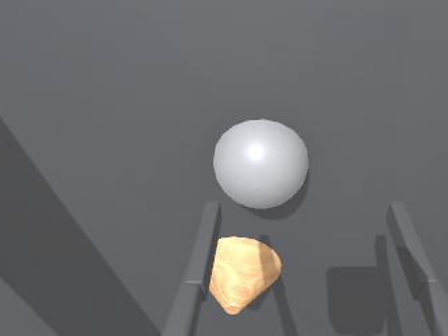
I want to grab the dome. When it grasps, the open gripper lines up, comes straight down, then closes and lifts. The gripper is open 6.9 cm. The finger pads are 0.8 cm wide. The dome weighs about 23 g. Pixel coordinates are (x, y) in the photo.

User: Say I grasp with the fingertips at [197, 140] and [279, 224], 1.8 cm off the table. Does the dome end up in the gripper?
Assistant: No.
